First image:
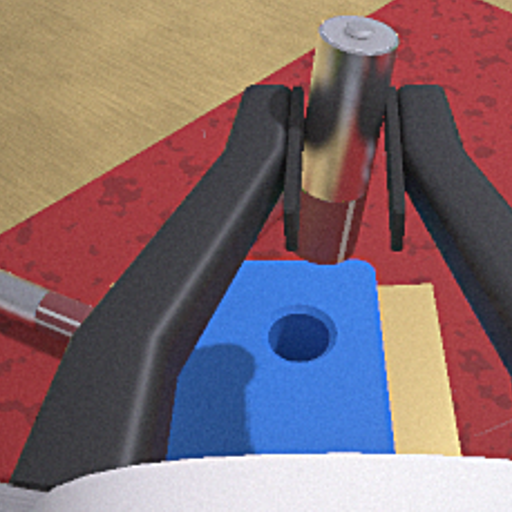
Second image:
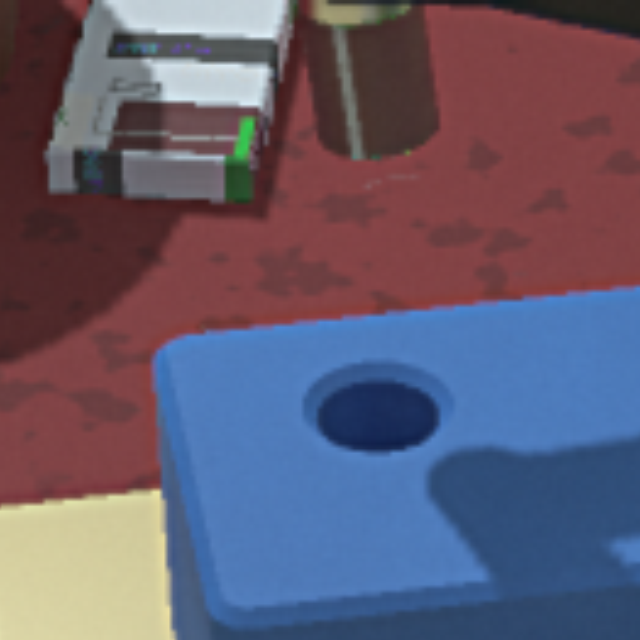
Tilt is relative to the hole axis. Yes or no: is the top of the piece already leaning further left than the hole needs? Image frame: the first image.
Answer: no
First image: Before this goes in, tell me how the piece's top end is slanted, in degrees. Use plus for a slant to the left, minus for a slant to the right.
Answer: -7°
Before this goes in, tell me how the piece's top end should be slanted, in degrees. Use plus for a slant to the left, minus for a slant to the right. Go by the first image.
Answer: +7°
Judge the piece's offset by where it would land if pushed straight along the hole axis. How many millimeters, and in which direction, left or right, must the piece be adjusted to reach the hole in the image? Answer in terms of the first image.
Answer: 5 mm, left
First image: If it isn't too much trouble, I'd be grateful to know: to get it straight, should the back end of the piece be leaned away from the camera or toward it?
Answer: Toward
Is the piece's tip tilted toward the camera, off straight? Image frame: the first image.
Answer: Yes.
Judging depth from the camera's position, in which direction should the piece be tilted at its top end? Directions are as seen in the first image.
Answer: Toward the camera's position
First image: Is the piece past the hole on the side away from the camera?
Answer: No
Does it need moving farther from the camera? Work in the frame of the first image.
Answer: Yes.
